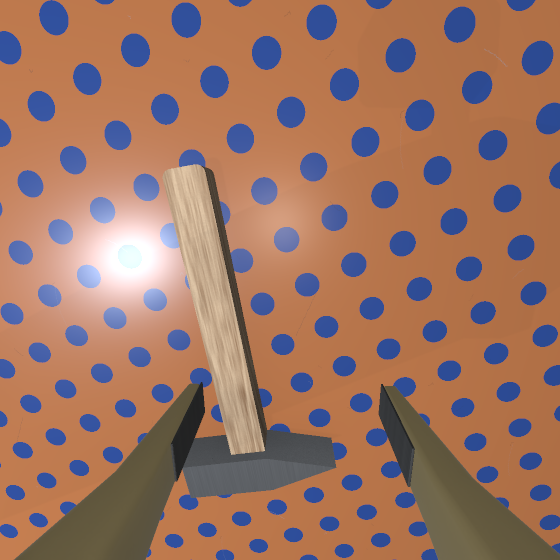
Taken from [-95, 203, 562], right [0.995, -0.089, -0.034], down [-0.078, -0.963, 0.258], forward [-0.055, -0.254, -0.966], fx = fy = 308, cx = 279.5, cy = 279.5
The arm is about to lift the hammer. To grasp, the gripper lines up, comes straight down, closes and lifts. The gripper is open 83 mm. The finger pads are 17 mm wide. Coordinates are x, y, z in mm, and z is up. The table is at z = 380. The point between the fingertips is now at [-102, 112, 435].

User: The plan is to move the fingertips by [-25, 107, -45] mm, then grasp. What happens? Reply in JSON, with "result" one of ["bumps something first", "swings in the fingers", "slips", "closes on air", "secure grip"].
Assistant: {"result": "swings in the fingers"}
